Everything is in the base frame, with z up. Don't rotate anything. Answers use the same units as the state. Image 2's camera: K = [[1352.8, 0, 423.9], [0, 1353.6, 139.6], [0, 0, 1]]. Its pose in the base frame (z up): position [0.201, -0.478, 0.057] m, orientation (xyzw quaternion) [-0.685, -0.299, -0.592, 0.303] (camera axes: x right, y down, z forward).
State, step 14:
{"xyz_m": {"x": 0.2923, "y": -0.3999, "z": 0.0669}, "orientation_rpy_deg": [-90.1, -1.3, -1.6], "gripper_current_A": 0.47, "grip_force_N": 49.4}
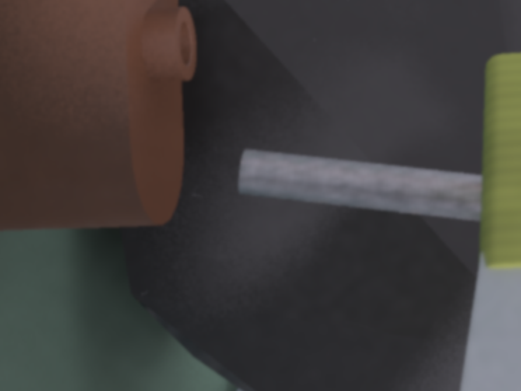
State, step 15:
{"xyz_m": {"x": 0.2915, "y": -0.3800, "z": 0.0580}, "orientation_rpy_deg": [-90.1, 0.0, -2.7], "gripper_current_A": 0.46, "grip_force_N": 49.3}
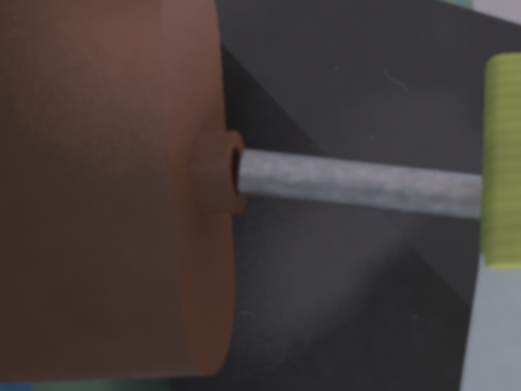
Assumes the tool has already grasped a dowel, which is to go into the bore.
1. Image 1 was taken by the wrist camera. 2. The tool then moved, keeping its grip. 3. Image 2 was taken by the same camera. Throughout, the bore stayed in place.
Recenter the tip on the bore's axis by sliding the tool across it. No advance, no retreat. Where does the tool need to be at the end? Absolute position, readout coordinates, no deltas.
{"x": 0.2915, "y": -0.3800, "z": 0.0580}
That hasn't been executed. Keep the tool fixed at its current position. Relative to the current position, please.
{"x": 0.0000, "y": 0.0000, "z": 0.0000}
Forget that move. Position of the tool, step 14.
{"x": 0.2923, "y": -0.3999, "z": 0.0669}
